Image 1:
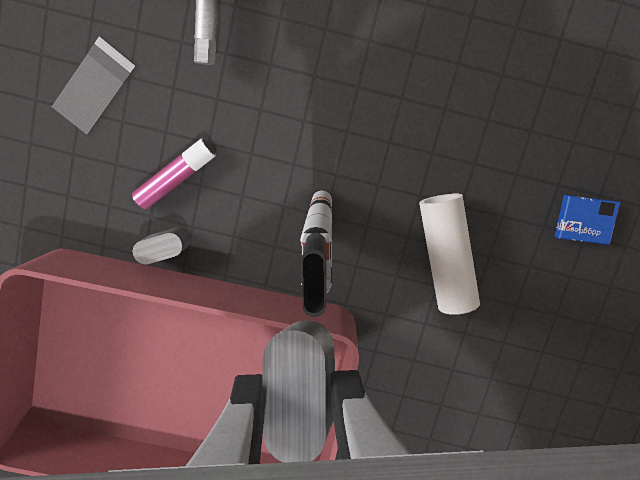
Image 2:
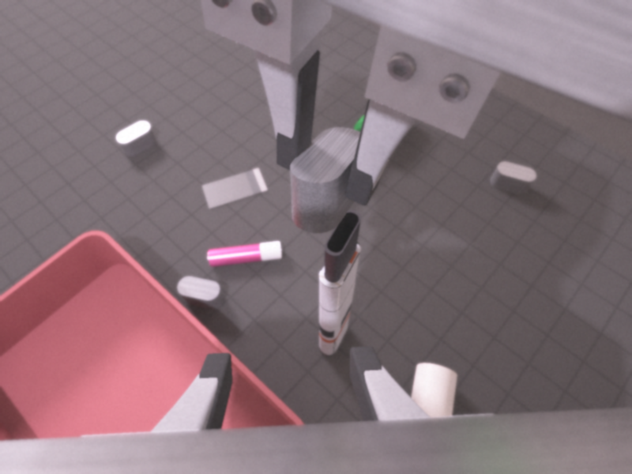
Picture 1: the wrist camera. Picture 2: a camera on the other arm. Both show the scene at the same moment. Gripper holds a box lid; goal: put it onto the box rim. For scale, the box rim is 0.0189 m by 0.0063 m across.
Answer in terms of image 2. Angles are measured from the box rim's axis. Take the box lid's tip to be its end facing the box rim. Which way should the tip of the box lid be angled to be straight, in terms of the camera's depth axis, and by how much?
Away from the camera, 16°
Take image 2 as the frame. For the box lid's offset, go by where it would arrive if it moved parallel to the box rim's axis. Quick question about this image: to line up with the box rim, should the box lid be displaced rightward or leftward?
It should be displaced rightward.
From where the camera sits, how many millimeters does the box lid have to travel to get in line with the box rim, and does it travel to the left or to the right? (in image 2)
5 mm, to the right
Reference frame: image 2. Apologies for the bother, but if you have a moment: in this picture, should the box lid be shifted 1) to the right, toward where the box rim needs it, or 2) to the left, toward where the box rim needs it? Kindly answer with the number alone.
1
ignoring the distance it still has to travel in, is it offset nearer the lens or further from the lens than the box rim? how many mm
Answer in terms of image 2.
nearer the lens, 10 mm
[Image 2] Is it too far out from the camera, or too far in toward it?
Too far in toward the camera, 10 mm.
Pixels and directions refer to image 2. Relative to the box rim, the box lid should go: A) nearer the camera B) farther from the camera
B
